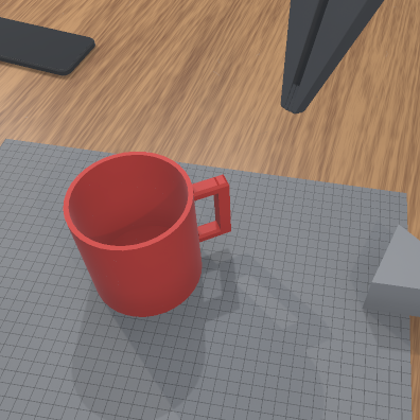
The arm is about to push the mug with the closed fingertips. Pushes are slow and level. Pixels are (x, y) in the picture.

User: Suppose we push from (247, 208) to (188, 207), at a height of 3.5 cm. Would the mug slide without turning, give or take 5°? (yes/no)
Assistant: no
